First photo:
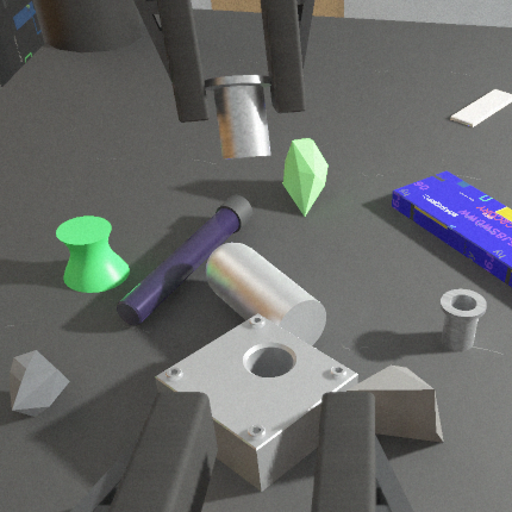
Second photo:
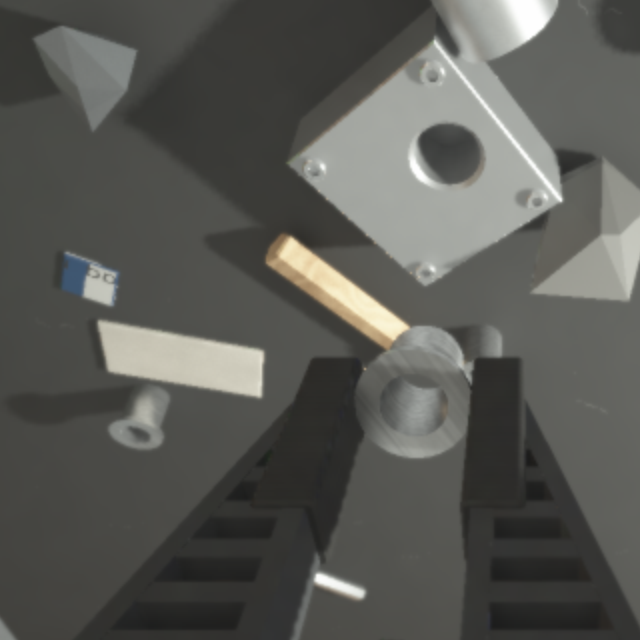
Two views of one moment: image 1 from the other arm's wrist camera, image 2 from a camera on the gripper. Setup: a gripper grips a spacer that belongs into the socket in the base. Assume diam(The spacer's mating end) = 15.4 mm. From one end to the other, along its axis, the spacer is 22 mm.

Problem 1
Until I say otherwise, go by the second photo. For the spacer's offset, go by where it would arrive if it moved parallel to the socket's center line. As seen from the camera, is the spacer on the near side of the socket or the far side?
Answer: near
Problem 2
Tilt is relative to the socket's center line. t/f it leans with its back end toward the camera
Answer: true
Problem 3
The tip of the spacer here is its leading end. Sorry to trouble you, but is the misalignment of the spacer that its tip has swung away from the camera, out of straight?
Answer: Yes
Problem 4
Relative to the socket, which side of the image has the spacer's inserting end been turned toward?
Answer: Right
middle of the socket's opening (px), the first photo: (269, 359)
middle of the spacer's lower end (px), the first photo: (246, 157)
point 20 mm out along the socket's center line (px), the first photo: (266, 319)
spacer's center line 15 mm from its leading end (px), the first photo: (240, 105)
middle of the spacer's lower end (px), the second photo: (425, 361)
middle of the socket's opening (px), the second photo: (447, 157)
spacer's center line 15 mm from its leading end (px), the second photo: (418, 390)
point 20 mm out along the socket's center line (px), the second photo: (444, 199)
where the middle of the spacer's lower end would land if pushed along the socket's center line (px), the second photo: (442, 145)
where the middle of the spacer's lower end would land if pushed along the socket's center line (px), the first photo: (265, 353)
